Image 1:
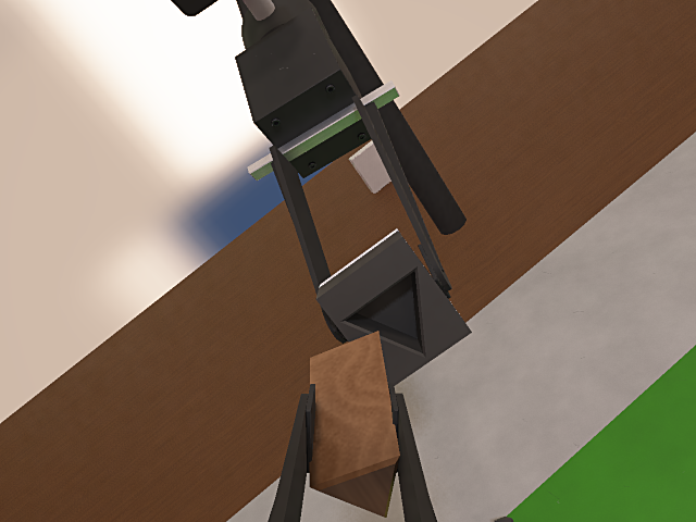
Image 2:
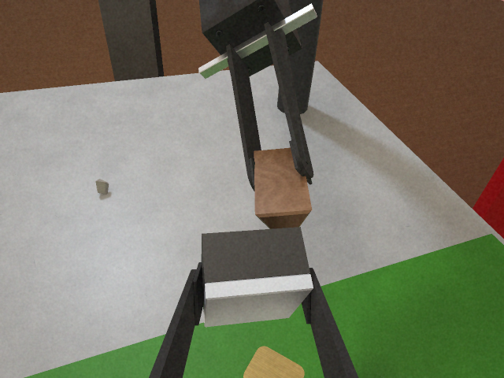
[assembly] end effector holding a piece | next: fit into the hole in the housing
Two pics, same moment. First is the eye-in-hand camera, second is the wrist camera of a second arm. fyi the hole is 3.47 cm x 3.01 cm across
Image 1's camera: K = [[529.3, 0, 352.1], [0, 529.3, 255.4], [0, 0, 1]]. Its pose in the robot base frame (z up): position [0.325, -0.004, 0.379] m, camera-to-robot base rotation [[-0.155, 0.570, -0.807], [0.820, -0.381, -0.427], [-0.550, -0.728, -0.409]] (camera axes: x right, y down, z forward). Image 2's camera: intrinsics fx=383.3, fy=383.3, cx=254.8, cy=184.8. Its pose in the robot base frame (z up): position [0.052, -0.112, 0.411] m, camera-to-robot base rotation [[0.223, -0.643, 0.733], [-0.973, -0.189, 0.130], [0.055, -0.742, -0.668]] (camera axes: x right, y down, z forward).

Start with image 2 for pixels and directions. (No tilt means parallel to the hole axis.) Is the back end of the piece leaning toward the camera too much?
No
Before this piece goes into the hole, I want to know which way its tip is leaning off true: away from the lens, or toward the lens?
Toward the lens
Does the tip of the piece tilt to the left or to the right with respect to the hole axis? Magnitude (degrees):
5° left
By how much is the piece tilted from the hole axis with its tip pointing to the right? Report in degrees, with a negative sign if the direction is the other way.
-5
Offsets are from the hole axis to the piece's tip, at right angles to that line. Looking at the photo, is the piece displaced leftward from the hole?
No
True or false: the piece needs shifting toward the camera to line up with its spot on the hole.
True
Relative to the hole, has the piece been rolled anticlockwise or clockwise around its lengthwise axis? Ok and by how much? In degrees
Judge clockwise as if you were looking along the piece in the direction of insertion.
12° clockwise
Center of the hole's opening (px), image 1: (394, 316)
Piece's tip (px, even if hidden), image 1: (352, 357)
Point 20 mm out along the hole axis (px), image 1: (398, 331)
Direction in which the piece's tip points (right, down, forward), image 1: [-0.06, -0.50, 0.86]
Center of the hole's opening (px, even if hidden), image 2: (246, 252)
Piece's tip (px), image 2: (284, 225)
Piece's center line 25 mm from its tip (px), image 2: (281, 193)
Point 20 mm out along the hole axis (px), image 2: (241, 214)
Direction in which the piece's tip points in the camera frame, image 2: [0.01, 0.63, -0.77]
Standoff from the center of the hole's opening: 12.6 mm
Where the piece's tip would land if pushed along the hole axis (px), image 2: (288, 248)
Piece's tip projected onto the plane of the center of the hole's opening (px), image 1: (352, 345)
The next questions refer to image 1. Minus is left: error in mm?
-18.1 mm
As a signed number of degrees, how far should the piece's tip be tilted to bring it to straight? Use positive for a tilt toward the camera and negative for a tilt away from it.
-21°
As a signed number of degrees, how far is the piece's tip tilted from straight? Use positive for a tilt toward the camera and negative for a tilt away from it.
+21°
